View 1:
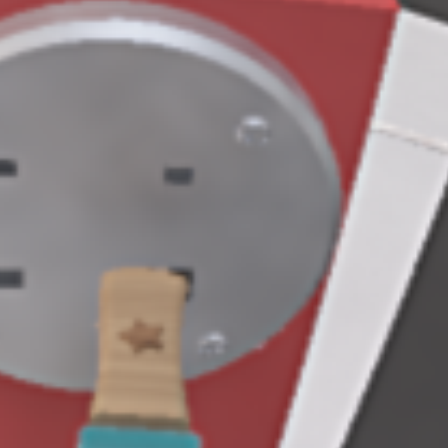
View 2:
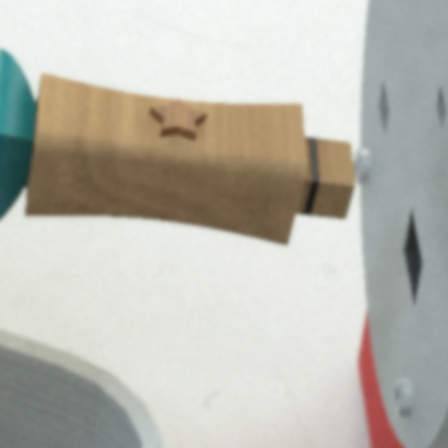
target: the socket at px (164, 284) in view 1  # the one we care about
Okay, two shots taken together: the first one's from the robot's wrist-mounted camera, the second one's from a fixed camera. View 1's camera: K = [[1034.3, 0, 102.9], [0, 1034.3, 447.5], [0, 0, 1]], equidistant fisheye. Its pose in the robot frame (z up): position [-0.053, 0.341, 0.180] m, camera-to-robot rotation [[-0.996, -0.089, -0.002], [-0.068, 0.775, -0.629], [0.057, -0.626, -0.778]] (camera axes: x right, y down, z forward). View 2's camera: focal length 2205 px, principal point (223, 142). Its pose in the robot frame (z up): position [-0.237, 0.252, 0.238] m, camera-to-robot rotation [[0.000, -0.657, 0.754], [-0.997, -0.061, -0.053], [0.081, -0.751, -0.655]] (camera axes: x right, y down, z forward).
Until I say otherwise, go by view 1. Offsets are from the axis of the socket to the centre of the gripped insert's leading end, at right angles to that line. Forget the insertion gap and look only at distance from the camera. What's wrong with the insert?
Too close to the camera.
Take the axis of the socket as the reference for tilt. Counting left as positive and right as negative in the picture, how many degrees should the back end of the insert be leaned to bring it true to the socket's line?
-3°
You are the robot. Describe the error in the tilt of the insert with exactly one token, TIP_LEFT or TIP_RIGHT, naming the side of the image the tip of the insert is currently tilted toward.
TIP_RIGHT
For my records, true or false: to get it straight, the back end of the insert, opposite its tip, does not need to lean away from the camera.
False
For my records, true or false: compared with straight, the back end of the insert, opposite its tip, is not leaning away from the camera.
True
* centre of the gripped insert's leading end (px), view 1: (142, 280)
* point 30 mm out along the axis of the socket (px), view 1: (173, 428)
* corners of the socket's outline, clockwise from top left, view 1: (139, 269), (192, 271), (188, 299), (136, 297)
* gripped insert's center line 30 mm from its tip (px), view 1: (137, 421)
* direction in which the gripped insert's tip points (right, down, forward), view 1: [0.05, -0.72, 0.69]
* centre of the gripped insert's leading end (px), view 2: (349, 180)
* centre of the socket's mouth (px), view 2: (412, 256)
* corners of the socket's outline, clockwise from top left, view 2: (411, 210), (422, 263), (414, 303), (404, 250)
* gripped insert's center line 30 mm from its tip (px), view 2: (78, 149)
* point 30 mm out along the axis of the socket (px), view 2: (143, 254)
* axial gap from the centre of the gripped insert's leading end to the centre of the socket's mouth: 7.5 mm
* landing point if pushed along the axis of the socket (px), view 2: (416, 181)
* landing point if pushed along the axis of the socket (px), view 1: (141, 248)
